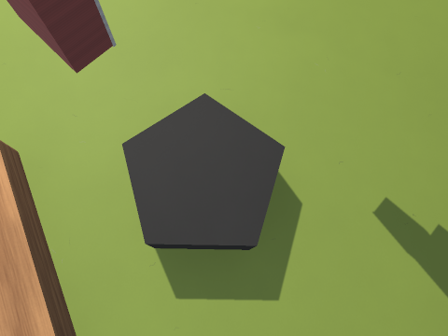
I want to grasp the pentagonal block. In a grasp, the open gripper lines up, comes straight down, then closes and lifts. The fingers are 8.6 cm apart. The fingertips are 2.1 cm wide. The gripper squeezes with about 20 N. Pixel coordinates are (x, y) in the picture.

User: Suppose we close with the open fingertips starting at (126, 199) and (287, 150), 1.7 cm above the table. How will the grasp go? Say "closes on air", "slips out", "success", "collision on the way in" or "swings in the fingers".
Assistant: success
